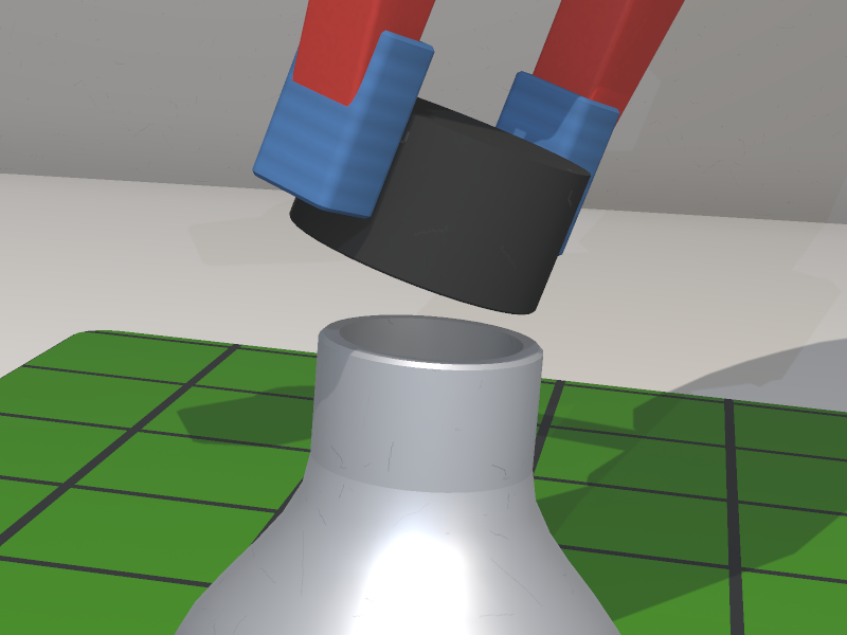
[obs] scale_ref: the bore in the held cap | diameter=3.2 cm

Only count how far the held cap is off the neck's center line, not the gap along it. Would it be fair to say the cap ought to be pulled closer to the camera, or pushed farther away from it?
pushed

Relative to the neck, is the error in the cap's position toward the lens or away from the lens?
Toward the lens

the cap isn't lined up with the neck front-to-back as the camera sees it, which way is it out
forward, toward the camera

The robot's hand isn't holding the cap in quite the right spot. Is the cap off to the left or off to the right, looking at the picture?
It's off to the left.

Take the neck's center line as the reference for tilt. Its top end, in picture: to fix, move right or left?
left
